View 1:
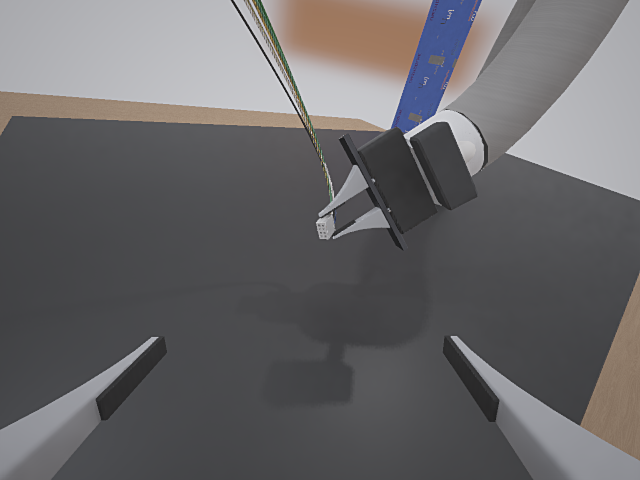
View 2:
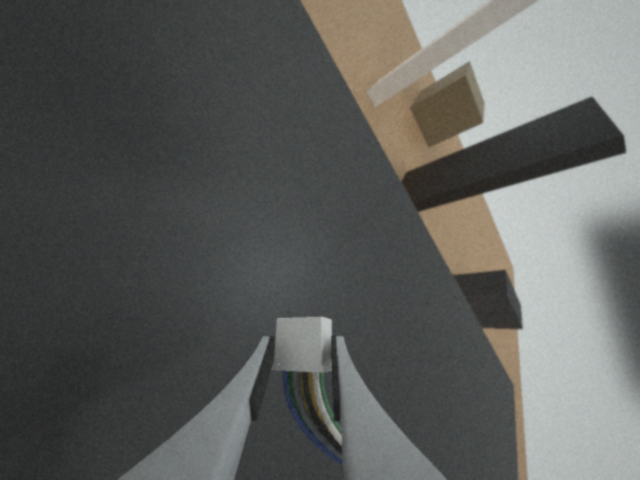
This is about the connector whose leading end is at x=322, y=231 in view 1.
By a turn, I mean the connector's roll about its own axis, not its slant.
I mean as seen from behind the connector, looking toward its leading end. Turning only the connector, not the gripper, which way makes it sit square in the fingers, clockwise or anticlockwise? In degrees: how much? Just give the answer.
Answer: 21° clockwise
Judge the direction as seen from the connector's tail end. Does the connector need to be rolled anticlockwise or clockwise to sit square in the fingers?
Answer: Clockwise
